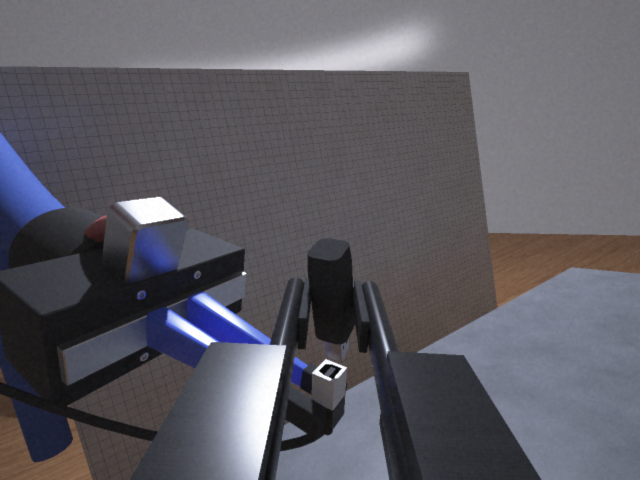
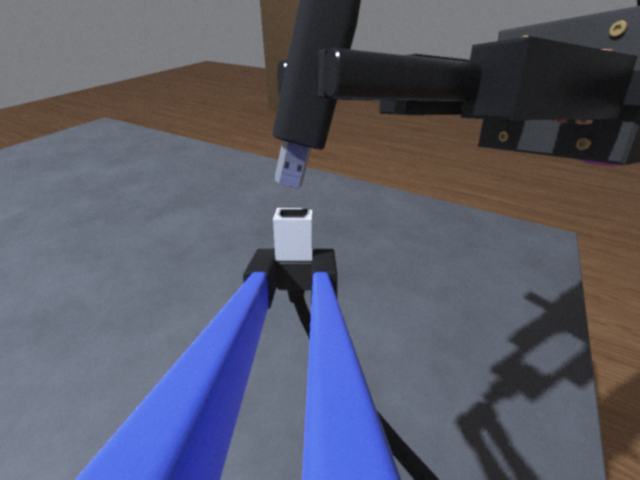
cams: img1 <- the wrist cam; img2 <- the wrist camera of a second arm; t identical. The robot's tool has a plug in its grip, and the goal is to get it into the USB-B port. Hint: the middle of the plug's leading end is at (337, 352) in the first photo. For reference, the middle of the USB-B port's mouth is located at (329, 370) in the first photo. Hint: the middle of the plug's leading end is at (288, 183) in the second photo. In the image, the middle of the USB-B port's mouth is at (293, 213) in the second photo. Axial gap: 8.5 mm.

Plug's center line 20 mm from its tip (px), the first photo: (334, 313)
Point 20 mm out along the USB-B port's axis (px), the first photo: (331, 326)
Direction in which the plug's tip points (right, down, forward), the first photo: [0.08, 0.88, 0.47]
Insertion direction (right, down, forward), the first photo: [-0.03, 0.97, 0.25]
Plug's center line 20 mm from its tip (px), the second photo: (304, 112)
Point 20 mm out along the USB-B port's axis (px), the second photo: (291, 143)
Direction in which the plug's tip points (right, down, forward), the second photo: [-0.26, 0.90, 0.36]
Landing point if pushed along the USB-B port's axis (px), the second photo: (289, 211)
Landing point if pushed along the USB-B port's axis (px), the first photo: (336, 370)
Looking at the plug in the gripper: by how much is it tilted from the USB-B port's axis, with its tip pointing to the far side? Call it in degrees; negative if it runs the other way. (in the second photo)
0
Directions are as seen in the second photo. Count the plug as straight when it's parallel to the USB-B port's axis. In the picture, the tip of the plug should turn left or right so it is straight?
right
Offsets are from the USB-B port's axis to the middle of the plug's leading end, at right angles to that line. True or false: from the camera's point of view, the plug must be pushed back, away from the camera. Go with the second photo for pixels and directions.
False
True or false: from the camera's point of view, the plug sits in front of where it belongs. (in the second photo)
False
